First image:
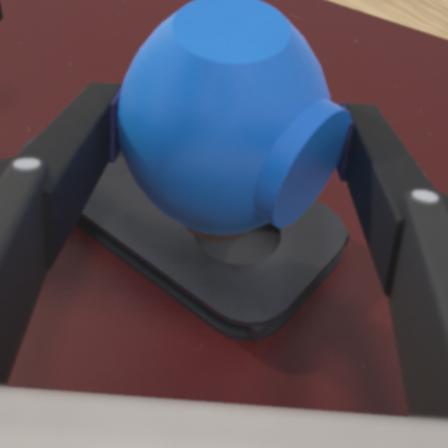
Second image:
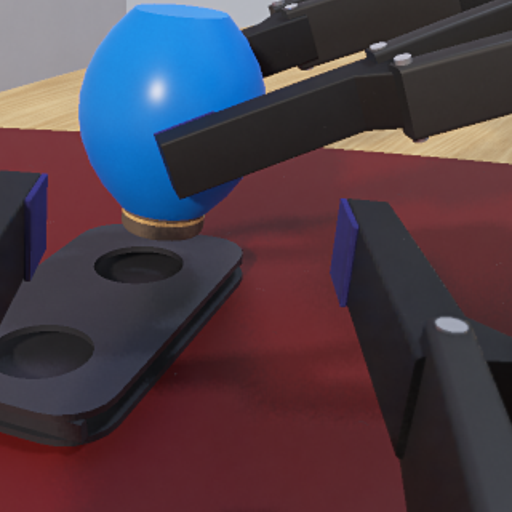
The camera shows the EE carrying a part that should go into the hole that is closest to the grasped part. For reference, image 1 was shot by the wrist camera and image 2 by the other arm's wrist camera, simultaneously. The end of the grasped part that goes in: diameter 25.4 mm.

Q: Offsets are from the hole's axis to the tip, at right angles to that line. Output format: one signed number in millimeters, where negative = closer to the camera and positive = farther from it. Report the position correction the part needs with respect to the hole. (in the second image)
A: 6
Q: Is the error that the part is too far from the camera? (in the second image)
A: No
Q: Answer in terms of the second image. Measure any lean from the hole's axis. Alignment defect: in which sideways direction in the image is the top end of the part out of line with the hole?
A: Right
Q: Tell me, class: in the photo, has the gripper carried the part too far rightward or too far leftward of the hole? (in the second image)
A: It has carried it too far rightward.
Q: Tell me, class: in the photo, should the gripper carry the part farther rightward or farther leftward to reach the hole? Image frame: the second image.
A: It should carry it farther leftward.
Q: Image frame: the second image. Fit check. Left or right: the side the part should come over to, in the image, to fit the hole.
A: Left
